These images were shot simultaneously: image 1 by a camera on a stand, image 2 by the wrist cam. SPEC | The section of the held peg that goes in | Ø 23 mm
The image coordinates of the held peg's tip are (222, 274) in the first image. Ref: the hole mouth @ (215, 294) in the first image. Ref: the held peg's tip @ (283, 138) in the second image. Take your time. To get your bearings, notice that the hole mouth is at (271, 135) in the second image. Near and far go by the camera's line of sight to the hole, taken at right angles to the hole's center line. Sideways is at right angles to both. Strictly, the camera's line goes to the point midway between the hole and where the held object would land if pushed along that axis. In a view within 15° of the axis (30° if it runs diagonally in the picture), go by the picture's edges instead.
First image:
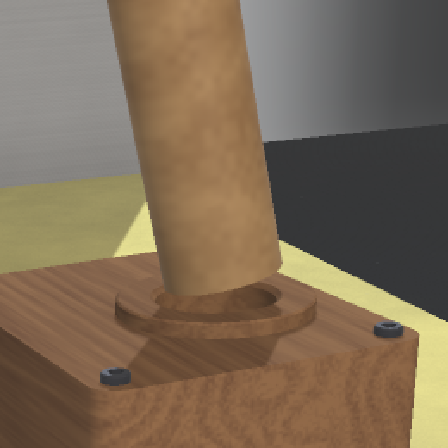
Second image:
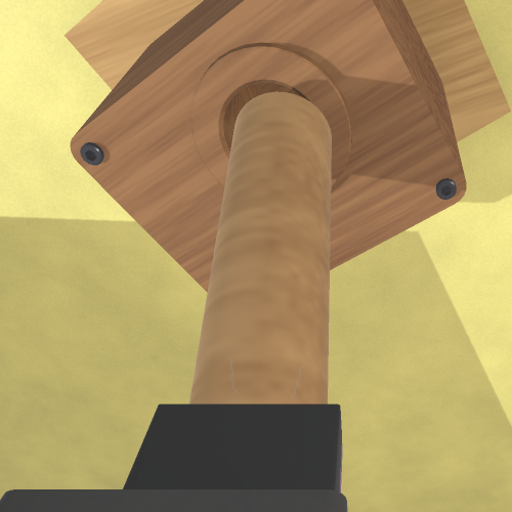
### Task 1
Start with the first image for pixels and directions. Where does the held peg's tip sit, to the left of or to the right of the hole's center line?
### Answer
right
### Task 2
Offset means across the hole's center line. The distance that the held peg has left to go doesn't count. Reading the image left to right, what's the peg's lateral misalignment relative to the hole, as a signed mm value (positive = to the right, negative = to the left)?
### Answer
+1 mm
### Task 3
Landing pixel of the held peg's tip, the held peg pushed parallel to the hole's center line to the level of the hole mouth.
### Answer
(222, 299)
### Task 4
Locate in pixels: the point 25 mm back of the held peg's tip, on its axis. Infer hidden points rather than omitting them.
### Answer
(199, 145)
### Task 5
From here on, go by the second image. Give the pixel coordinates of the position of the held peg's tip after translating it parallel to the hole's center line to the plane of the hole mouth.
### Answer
(285, 129)
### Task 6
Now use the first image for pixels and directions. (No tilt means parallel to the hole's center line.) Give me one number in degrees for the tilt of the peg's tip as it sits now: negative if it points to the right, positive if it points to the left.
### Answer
-11°
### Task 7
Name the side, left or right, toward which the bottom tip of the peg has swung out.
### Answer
right
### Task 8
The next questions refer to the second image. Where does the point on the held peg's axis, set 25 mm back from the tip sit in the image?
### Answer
(277, 209)
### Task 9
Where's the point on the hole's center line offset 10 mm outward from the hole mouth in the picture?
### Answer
(266, 153)
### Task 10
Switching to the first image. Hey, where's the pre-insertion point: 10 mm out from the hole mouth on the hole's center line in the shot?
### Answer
(216, 244)
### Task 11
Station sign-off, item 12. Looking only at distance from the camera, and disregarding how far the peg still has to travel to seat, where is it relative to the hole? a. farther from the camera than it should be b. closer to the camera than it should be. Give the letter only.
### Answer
b
